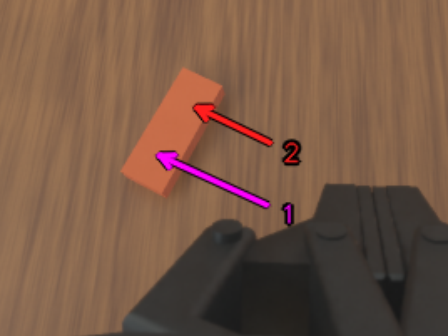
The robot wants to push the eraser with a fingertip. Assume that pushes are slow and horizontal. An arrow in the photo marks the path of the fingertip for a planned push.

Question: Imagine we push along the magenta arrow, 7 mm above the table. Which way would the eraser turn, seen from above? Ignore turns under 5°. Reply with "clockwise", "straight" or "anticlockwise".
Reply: clockwise

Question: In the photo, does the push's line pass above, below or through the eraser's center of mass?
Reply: Below it

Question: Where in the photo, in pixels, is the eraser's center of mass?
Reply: [175, 130]
